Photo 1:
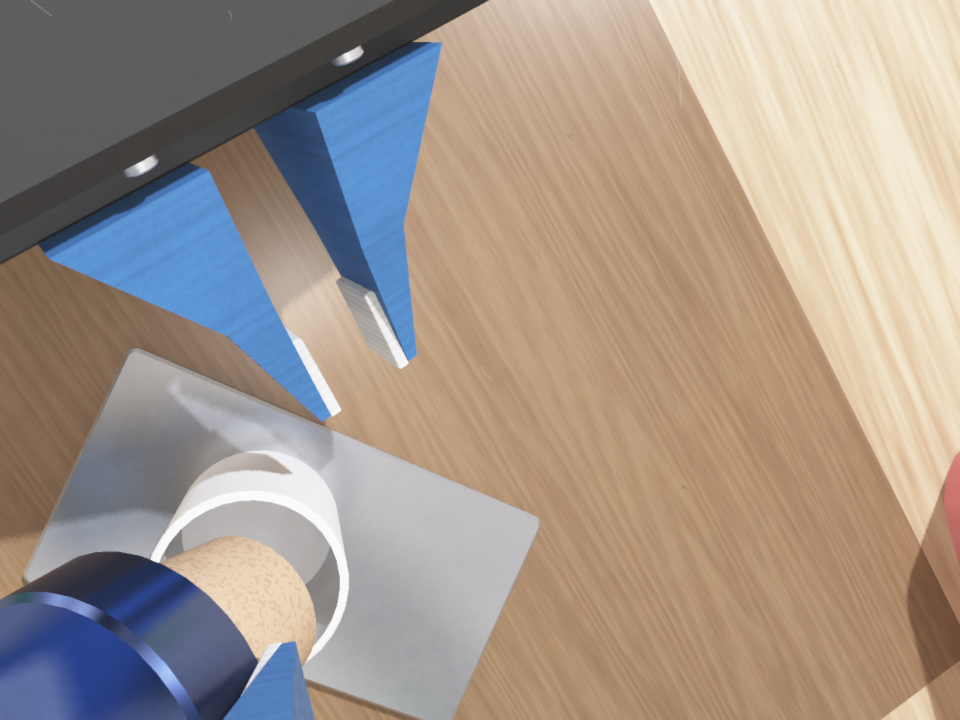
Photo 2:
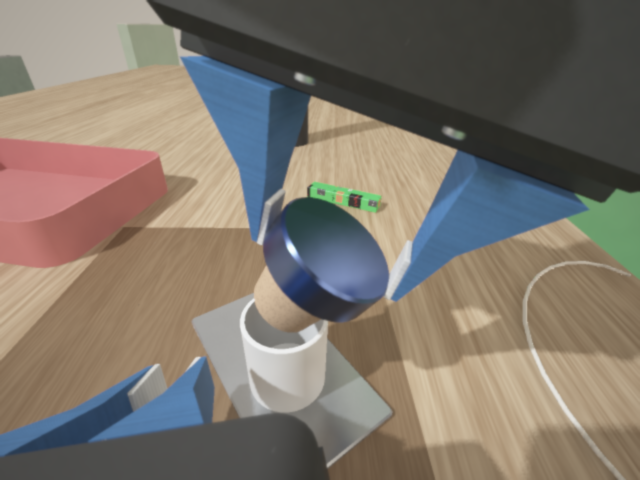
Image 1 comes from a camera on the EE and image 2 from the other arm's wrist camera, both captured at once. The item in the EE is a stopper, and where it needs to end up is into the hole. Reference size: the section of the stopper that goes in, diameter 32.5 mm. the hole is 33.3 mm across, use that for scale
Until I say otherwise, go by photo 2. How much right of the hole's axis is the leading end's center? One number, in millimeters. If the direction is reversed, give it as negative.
0
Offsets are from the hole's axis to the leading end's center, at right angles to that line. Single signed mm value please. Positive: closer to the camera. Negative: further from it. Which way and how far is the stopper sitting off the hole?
-1
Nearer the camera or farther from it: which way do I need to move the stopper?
Nearer the camera.
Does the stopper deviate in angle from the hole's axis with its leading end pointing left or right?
left
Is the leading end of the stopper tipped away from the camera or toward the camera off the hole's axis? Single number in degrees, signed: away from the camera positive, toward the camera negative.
13
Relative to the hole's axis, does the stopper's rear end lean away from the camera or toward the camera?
toward
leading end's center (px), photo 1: (247, 609)
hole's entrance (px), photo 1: (248, 588)
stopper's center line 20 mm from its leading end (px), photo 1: (170, 672)
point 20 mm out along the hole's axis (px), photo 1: (241, 631)
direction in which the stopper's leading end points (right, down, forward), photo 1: [0.34, -0.22, 0.91]
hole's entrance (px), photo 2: (284, 316)
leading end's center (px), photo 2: (284, 301)
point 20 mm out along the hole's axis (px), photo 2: (282, 279)
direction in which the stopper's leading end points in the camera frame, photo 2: [-0.55, 0.62, 0.56]
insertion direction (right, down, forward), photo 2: [-0.02, 0.83, 0.55]
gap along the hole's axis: 8 mm
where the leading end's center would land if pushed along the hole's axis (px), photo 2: (285, 314)
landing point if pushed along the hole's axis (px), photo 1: (250, 593)
